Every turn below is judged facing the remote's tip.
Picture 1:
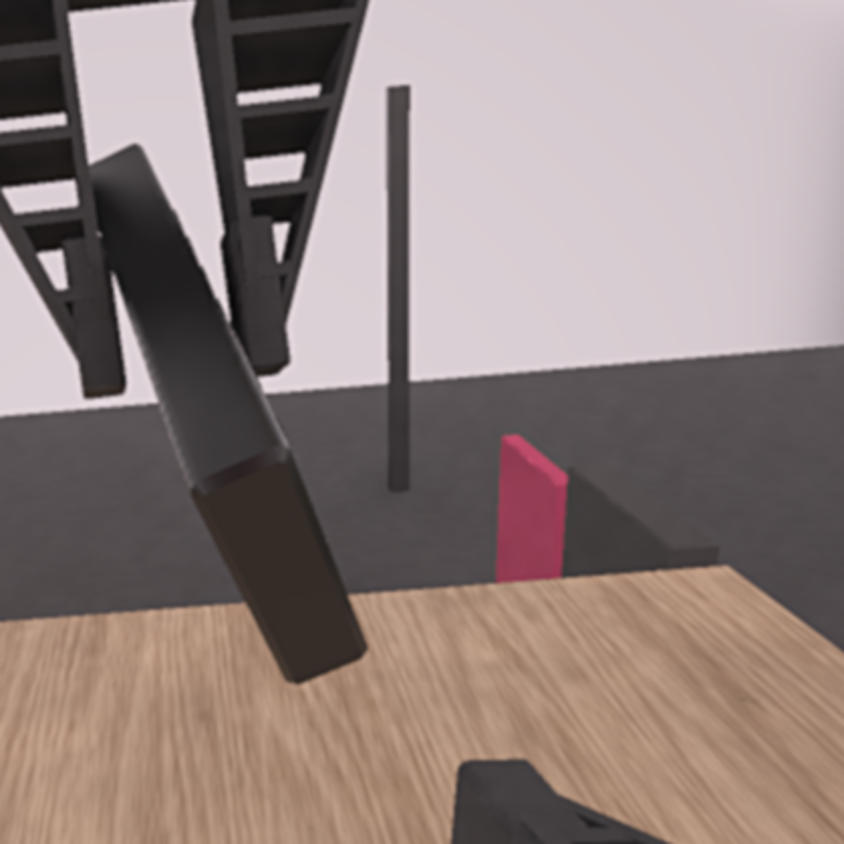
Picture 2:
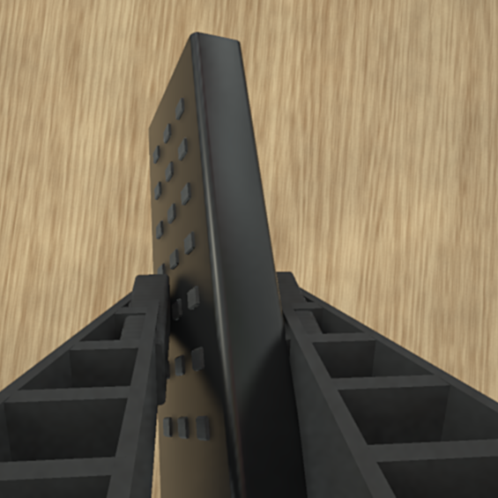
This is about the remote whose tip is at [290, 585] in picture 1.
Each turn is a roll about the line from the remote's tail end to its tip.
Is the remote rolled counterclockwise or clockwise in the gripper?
counterclockwise
